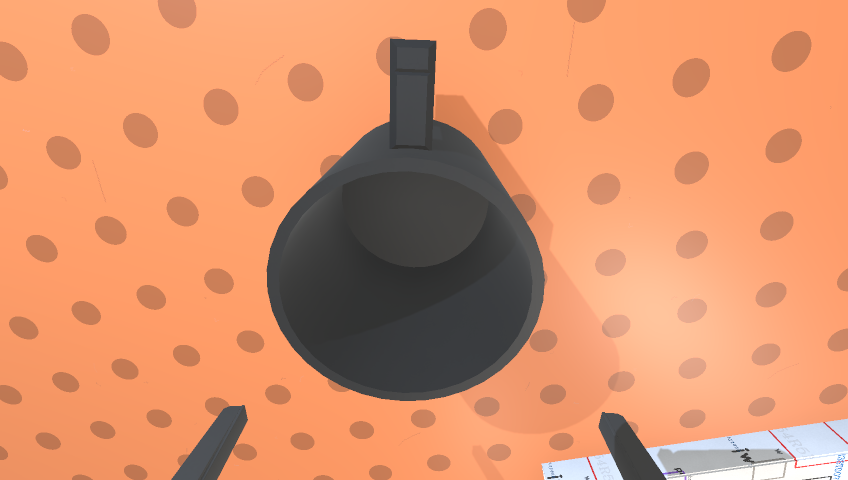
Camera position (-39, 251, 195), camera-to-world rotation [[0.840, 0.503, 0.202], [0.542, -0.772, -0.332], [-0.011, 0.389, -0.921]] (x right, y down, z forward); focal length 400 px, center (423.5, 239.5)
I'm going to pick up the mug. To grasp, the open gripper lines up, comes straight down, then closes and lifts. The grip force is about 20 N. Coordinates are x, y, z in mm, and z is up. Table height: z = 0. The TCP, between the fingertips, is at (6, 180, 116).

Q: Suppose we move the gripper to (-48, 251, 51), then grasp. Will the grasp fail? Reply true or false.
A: false

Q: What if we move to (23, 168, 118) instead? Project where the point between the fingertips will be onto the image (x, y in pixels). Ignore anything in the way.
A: (454, 472)
